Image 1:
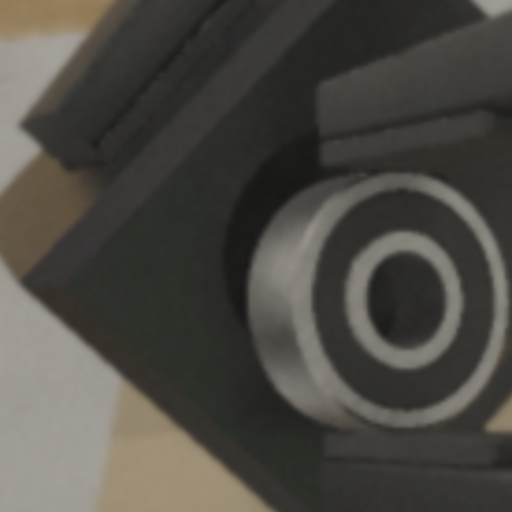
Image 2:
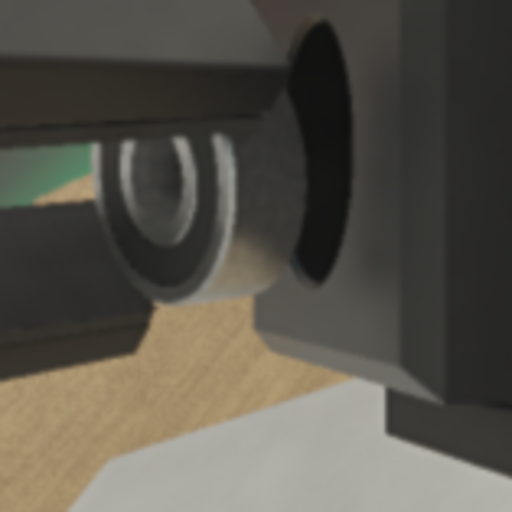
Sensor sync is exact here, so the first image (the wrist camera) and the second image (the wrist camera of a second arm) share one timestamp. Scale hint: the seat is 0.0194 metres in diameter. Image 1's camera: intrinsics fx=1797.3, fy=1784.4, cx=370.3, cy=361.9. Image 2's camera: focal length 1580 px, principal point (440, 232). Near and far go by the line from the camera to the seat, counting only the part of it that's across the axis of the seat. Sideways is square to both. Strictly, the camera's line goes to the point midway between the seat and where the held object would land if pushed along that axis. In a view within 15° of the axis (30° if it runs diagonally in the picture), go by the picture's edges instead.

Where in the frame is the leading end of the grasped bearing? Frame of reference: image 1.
(358, 303)
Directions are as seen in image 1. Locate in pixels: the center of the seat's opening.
(351, 254)
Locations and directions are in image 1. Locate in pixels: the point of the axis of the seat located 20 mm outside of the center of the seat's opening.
(434, 294)
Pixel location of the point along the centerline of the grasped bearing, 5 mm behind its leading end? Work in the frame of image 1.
(396, 300)
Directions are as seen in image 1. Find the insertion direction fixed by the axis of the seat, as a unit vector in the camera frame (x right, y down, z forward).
[-0.29, -0.19, 0.94]
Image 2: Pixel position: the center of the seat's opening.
(311, 152)
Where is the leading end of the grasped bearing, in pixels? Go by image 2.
(229, 169)
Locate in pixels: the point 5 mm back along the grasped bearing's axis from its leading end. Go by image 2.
(171, 174)
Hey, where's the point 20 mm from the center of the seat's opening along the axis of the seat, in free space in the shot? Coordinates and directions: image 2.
(34, 147)
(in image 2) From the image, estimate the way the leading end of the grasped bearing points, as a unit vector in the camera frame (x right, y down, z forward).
[0.75, -0.10, 0.66]
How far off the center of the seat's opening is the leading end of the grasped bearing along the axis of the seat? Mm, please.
5.5 mm
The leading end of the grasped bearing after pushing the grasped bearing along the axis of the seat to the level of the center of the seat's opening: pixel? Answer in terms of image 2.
(300, 170)
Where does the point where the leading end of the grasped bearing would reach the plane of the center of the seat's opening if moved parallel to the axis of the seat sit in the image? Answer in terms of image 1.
(338, 291)
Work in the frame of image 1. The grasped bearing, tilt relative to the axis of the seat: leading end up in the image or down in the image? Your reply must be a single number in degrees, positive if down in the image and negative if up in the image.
18
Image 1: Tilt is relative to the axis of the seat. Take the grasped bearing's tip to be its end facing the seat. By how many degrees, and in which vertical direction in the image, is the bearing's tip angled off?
18° down
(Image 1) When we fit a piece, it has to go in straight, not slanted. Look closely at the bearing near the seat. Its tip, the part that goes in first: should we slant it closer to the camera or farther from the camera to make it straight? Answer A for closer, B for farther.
B
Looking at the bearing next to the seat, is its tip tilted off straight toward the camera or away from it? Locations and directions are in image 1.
Its tip is tilted off toward the camera.
